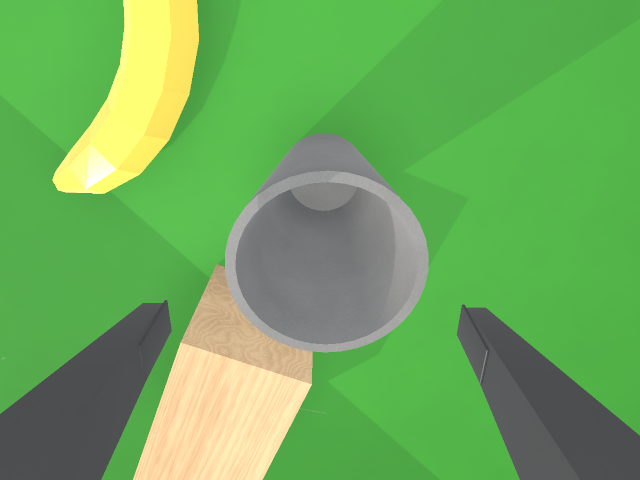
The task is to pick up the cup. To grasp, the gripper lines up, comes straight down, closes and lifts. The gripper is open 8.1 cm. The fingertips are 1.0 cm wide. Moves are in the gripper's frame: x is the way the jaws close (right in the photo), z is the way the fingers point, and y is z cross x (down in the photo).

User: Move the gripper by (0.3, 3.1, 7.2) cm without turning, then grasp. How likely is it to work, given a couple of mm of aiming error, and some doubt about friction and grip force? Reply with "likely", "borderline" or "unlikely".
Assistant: unlikely

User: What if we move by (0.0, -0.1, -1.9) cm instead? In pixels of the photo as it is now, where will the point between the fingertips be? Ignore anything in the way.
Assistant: (314, 358)

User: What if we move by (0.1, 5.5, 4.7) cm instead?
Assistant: (316, 363)

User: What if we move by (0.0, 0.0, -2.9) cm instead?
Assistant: (312, 393)

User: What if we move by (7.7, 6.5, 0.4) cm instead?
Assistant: (532, 468)

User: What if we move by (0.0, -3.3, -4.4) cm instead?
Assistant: (315, 302)

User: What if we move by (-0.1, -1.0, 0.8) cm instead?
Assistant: (313, 272)

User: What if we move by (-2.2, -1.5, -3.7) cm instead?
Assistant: (196, 359)

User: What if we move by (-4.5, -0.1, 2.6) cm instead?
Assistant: (180, 268)
